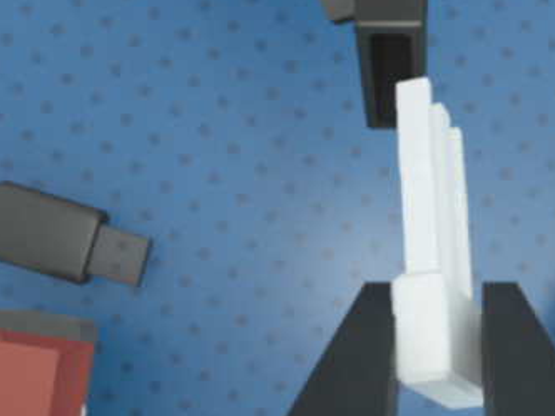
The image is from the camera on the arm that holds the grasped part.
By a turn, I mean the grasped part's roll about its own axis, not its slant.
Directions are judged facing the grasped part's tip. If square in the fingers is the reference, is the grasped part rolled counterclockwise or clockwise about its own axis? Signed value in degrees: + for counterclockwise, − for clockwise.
-17

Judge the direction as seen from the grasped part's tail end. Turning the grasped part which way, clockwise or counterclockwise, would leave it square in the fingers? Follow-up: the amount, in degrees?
Clockwise, 17°

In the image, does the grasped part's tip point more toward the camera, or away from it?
Away

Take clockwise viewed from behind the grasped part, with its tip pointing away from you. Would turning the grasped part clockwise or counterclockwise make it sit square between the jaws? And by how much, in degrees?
Clockwise, 17°

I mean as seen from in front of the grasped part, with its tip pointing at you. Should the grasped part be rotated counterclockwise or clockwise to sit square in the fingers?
Counterclockwise
